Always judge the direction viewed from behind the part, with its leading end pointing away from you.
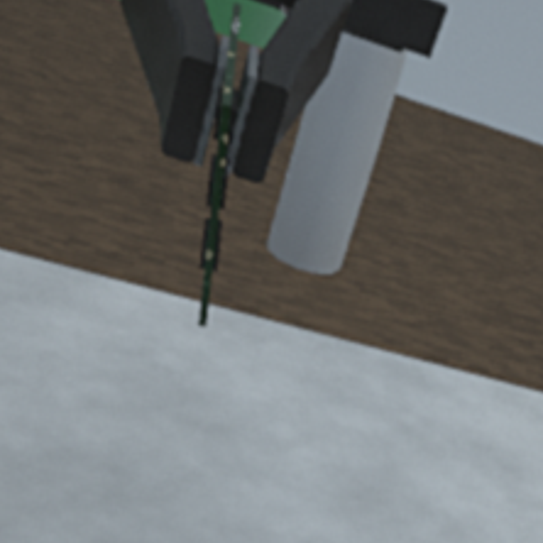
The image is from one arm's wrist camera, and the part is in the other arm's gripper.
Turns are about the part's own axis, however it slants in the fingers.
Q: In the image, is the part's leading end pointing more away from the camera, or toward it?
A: toward
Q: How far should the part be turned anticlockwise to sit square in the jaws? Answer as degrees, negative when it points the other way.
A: 8
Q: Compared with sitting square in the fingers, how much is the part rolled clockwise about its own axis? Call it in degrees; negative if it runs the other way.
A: 8
